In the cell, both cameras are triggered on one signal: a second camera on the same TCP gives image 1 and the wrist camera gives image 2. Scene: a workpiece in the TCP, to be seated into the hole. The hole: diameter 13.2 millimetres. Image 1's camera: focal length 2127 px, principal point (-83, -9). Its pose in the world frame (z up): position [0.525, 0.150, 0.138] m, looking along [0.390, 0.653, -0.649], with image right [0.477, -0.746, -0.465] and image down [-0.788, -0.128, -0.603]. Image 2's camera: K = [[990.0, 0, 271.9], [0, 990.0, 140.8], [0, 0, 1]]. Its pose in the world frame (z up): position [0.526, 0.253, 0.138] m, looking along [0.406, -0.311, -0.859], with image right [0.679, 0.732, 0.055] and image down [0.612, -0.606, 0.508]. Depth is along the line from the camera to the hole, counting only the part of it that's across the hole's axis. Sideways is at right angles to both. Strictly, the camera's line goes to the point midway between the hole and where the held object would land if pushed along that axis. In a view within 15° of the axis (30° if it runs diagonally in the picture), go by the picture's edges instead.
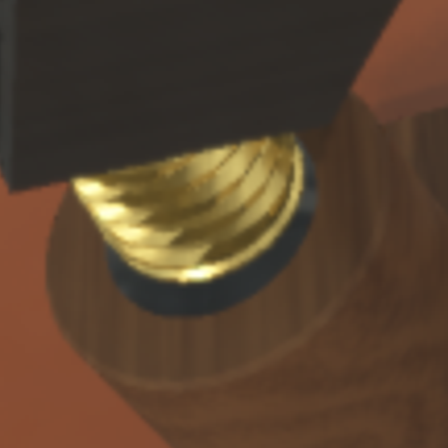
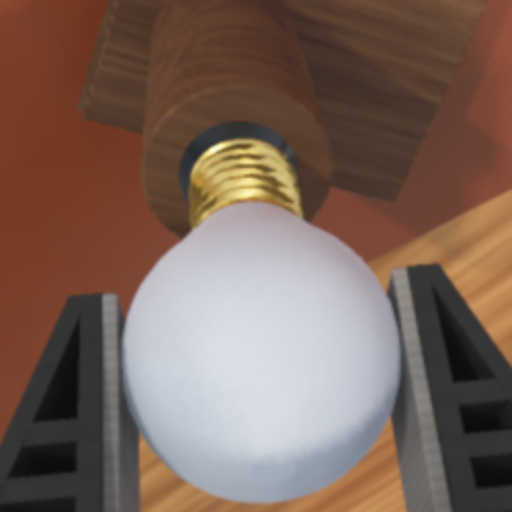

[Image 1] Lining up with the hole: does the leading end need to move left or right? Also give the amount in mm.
0.5 mm left
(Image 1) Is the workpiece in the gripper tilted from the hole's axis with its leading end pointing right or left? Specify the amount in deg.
7° left
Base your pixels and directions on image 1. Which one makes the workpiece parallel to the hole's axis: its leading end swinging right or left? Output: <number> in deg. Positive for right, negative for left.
7
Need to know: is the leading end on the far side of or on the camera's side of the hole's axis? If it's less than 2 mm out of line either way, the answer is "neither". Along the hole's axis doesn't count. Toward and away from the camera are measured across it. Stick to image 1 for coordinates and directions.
neither
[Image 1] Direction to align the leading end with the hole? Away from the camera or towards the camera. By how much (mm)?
0.3 mm towards
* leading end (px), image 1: (206, 199)
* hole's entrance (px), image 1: (208, 214)
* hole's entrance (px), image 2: (238, 174)
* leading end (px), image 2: (242, 180)
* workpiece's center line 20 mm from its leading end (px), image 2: (255, 303)
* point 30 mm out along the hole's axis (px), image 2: (255, 344)
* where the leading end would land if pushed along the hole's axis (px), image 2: (241, 177)
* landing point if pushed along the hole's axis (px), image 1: (212, 206)
